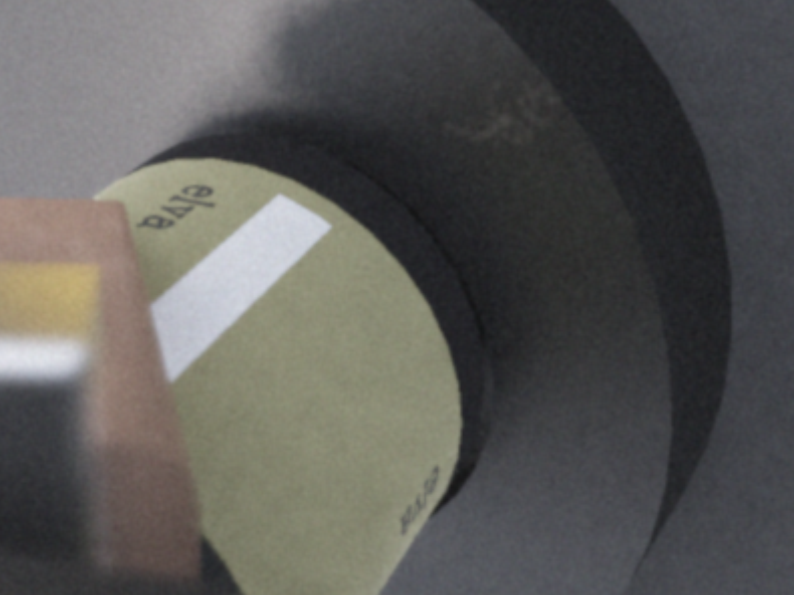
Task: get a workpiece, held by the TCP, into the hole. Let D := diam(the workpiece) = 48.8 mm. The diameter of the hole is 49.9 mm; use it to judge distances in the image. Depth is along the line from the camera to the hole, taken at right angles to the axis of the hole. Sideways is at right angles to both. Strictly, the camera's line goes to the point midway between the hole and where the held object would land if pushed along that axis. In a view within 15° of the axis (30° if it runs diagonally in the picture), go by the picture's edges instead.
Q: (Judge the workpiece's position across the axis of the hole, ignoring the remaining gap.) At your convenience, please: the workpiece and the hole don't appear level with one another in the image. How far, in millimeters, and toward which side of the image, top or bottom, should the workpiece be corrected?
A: Toward the bottom, 2 mm
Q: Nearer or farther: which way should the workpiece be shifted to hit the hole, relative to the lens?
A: Farther
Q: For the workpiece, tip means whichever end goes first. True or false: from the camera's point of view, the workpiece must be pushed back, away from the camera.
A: True
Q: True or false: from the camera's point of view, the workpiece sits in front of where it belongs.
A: True
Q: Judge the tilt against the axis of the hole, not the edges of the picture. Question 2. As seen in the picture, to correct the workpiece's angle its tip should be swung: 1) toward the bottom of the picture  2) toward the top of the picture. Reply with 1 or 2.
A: 1
